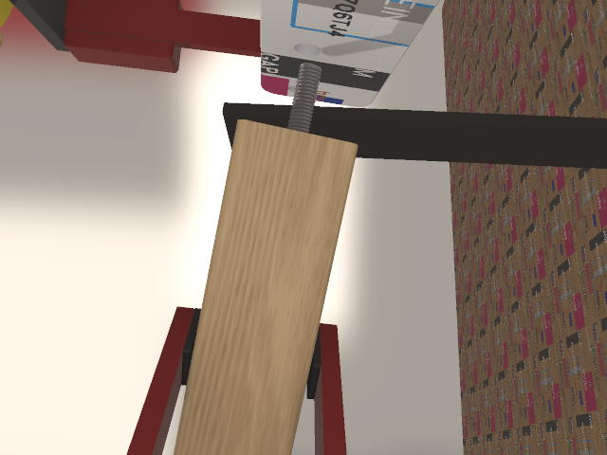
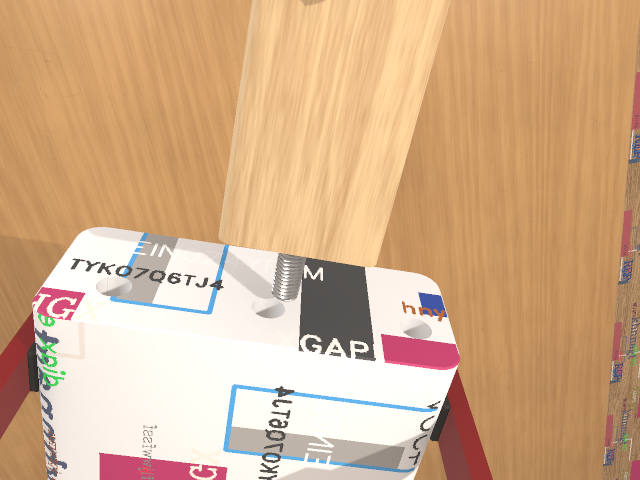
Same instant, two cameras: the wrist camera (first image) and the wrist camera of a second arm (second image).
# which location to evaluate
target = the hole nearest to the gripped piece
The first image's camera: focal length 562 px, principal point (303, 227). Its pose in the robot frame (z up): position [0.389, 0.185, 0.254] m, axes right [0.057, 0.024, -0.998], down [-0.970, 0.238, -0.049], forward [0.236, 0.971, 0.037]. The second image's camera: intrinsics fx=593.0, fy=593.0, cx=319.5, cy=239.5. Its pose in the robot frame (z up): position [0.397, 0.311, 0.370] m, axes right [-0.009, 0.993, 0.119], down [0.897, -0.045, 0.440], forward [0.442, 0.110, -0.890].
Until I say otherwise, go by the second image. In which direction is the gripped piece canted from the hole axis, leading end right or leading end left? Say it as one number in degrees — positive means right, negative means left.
-1
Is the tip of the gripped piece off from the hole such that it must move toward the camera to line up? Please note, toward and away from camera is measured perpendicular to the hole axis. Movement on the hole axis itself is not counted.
Yes
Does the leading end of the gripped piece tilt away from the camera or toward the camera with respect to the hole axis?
Away
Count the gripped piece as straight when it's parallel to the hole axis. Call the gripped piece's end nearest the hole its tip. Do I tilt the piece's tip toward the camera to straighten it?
Yes.
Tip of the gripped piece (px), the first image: (311, 67)
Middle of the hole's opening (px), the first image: (308, 49)
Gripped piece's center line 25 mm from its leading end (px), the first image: (292, 160)
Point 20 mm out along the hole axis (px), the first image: (296, 125)
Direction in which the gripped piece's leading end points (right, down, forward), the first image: [0.20, -0.98, 0.06]
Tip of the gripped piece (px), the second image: (284, 293)
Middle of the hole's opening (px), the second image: (268, 307)
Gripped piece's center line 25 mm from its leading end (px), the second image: (305, 194)
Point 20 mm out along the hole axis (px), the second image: (281, 228)
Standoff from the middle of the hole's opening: 3.3 mm
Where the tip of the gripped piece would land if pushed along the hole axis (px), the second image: (282, 305)
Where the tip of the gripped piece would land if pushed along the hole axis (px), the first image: (312, 54)
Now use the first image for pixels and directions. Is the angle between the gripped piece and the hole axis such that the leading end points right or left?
Right
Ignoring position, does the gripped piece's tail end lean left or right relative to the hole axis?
Left
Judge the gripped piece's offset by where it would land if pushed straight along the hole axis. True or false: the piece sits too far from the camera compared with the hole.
True
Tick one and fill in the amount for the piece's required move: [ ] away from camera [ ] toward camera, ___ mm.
Toward camera, 3.1 mm
